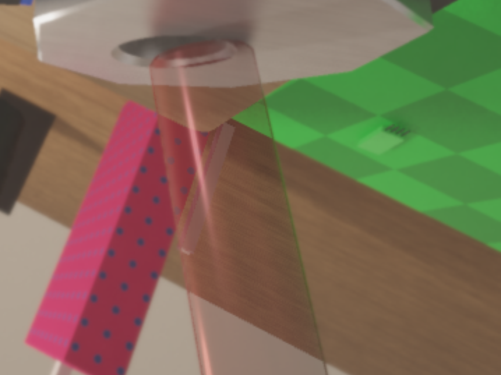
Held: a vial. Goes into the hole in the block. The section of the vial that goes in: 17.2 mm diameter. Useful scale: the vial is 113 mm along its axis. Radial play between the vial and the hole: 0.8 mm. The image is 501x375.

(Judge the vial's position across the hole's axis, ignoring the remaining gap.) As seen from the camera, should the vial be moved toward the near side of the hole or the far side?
far
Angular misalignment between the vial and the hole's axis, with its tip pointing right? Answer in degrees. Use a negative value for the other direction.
-8
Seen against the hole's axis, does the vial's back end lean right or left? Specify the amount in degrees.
8 deg right
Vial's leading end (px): [199, 54]
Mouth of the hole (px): [172, 53]
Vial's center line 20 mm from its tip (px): [222, 172]
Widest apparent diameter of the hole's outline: 109 px
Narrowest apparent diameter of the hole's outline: 29 px
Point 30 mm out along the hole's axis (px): [176, 226]
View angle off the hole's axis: 74 deg
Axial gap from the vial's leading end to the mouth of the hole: 1 mm
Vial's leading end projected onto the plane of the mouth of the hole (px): [198, 47]
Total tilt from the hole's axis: 8 deg
